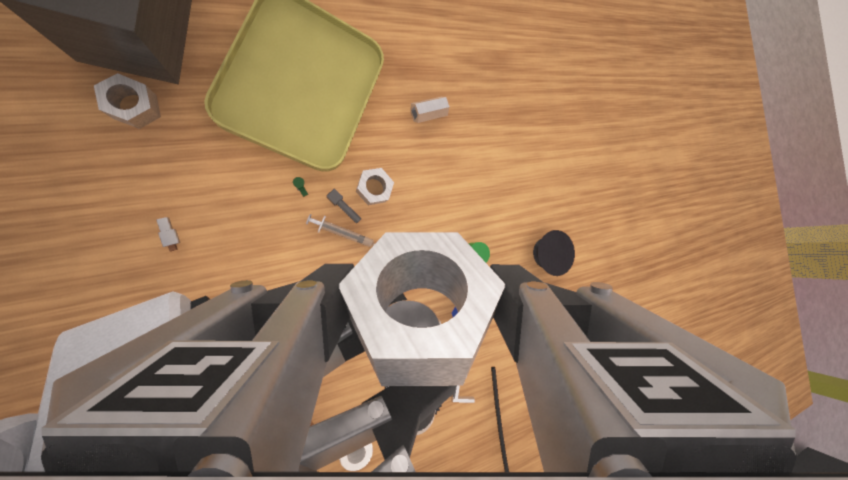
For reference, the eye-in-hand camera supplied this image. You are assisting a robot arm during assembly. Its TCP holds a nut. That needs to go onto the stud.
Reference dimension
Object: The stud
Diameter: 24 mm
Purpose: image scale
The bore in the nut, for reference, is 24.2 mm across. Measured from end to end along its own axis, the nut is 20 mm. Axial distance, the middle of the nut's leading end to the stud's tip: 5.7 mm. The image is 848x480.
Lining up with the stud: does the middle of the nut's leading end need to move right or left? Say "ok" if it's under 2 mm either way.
left
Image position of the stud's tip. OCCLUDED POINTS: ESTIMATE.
[407, 329]
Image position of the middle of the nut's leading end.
[421, 321]
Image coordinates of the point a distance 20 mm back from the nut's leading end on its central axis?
[422, 285]
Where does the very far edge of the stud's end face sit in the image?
[406, 300]
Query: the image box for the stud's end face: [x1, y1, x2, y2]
[374, 301, 440, 363]
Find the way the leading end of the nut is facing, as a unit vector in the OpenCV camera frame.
[-0.01, 0.67, 0.74]
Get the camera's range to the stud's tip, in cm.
10.3 cm
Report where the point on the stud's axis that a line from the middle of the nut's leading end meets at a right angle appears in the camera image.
[406, 321]
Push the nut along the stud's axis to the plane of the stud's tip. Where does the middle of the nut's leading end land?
[421, 329]
